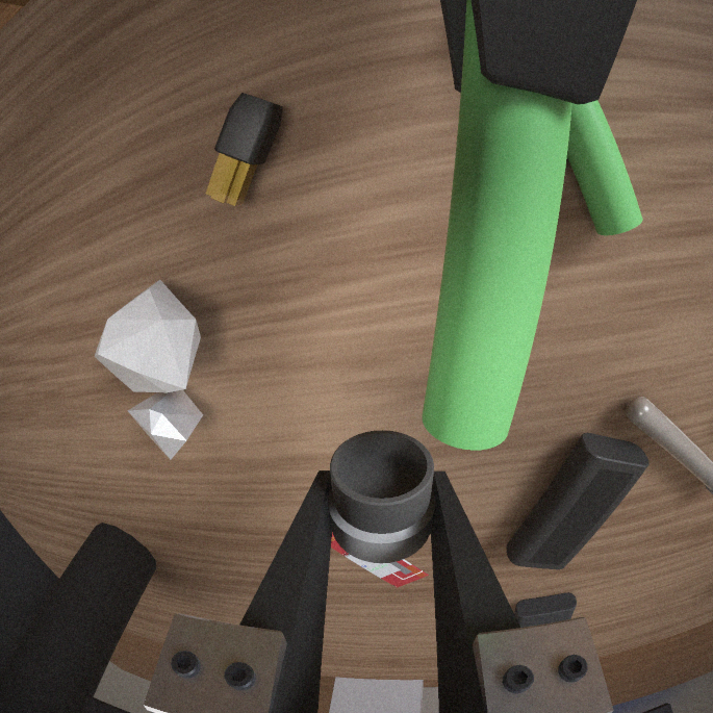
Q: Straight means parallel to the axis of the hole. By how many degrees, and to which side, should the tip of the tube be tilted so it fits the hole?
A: 3.6° to the right
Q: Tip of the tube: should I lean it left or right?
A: Right.
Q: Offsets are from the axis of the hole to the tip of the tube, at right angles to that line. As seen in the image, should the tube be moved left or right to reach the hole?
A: Left
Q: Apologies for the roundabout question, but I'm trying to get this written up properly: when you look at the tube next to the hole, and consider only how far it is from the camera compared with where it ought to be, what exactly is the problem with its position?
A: It's too close to the camera
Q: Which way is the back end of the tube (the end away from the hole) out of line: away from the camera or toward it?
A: Away from the camera
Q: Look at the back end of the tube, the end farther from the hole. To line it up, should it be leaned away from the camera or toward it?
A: Toward it
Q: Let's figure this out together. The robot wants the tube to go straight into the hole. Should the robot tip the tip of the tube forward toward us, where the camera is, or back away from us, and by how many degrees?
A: Back away from us, 4.8 degrees.
